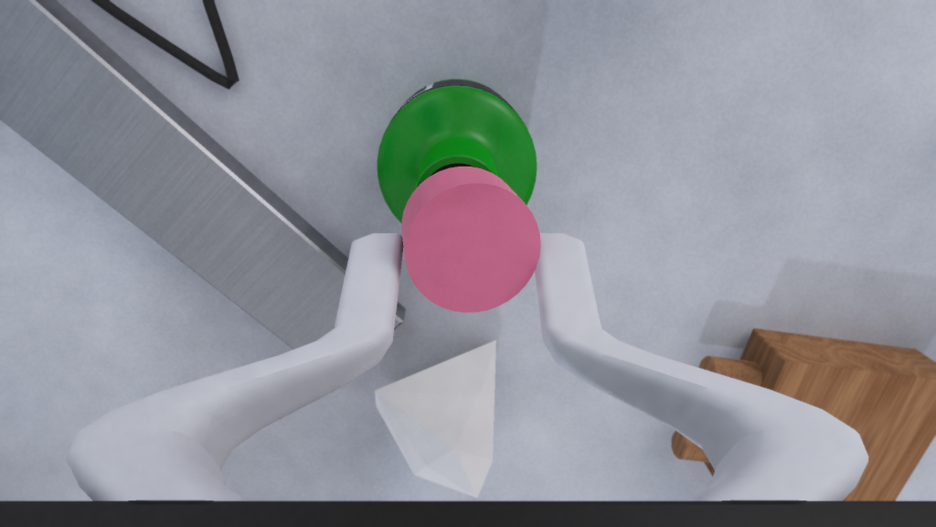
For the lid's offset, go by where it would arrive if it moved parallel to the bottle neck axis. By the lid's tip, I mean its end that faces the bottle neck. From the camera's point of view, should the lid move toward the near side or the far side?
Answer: Toward the near side.
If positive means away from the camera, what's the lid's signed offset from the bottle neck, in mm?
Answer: +4.0 mm
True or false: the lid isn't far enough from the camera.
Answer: False
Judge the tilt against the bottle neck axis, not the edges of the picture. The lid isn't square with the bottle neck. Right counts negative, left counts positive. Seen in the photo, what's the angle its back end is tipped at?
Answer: -7°
